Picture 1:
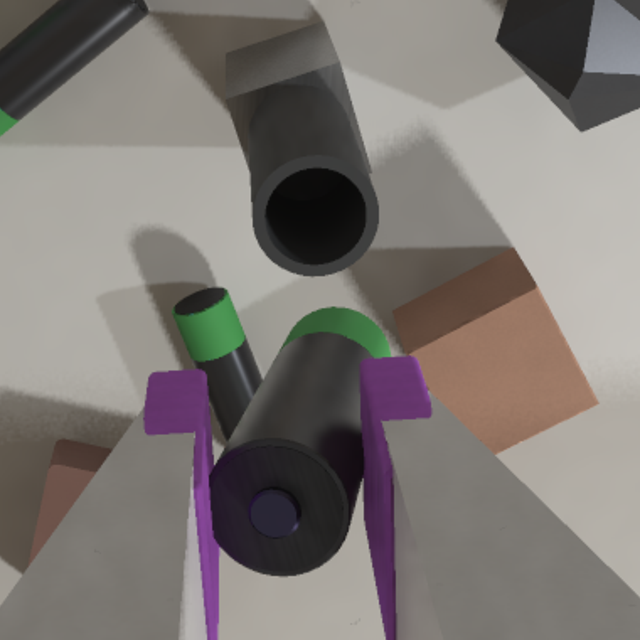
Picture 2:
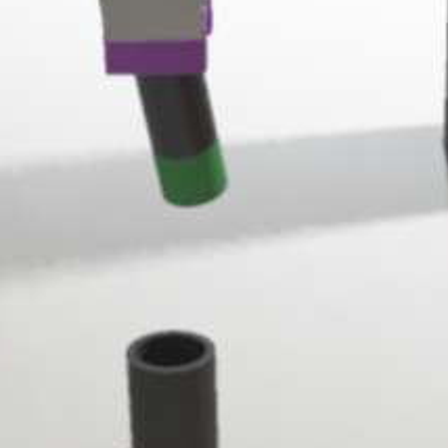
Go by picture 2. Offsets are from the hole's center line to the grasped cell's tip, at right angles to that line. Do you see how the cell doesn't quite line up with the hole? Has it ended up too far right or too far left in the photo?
It's ended up too far right.
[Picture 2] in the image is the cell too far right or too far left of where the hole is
too far right
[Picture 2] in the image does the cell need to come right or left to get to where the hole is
left
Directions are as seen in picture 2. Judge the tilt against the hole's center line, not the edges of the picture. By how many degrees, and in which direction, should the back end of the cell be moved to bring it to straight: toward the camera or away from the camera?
10°, away from the camera
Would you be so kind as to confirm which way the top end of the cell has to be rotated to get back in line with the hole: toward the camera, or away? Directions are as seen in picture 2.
Away
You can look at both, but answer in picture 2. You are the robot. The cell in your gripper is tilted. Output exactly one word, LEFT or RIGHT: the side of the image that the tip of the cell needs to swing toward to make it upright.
LEFT
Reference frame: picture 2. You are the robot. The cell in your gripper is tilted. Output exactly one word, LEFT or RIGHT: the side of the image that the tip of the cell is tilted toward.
RIGHT
